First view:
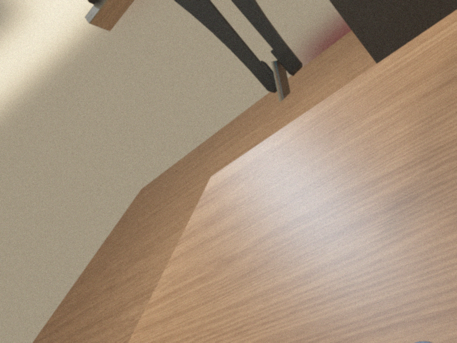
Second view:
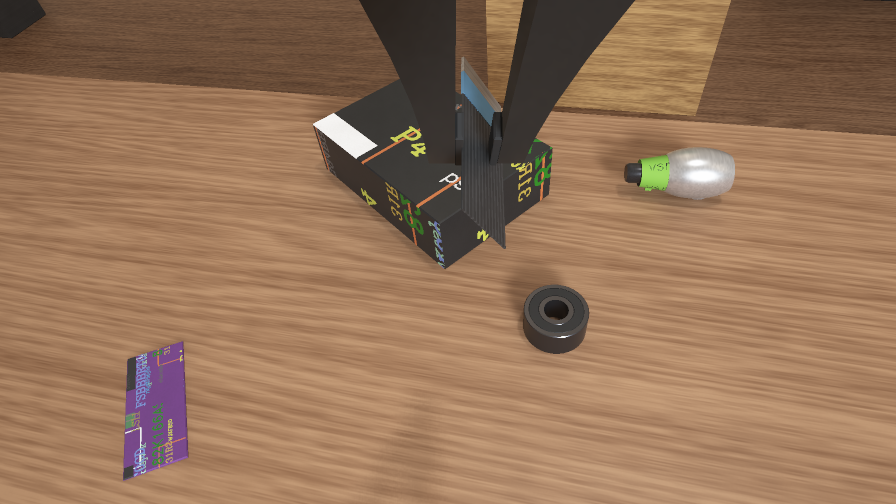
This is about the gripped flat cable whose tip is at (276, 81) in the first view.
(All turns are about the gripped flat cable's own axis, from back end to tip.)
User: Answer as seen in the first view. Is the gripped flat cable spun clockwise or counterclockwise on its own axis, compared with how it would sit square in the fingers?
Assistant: clockwise

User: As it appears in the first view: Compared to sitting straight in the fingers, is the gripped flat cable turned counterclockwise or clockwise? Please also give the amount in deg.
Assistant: 31° clockwise

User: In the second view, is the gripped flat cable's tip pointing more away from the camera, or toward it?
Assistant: away

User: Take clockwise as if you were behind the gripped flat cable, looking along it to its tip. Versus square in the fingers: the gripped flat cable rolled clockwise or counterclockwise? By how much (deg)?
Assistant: 31° counterclockwise
